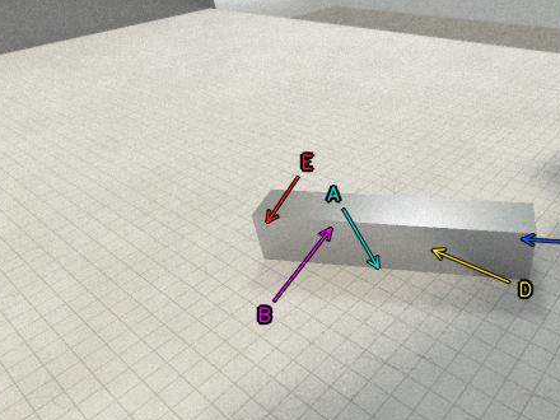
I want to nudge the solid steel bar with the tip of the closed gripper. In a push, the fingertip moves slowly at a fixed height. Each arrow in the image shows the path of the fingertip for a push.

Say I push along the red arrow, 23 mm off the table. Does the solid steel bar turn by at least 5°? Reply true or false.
true

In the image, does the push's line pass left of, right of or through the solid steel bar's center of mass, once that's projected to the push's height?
Left of it

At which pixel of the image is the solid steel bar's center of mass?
[392, 232]

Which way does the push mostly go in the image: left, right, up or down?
down

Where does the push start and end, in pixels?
From [297, 177] to [267, 221]
